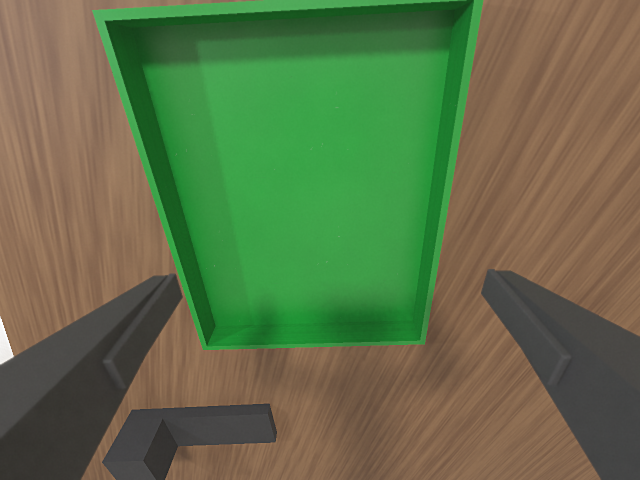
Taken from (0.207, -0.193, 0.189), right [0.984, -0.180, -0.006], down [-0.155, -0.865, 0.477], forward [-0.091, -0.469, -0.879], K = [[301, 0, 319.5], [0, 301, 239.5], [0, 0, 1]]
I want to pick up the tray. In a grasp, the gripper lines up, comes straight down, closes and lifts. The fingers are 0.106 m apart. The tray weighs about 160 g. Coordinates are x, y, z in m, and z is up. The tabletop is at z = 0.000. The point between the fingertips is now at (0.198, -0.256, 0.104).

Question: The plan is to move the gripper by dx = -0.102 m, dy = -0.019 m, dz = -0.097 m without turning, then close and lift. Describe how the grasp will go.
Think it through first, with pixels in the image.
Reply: Open fingertips: (111, 243) and (263, 240)
Their height above the table: 0.007 m
Way in: clear.
The fingers overlap it by 0.018 m from their tips.
Width at the pads: 0.003 m
Once gripped, the pads press on it head-on.
Weight: about 160 g
Center of mass: (304, 209), 0.086 m horizontally from the middle of where it's gripped
The pads can hold that.
Answer: It's held firmly, and lifts cleanly.

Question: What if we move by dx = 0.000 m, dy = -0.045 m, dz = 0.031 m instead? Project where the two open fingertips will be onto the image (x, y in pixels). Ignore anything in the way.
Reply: (195, 450) and (518, 448)

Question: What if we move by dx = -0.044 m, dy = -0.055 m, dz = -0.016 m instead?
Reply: (154, 365) and (367, 363)

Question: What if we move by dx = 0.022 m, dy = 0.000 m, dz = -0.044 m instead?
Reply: (261, 222) and (488, 218)

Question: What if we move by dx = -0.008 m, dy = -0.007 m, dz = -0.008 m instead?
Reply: (175, 289) and (449, 286)

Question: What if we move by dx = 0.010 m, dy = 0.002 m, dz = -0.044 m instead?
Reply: (237, 221) and (462, 218)
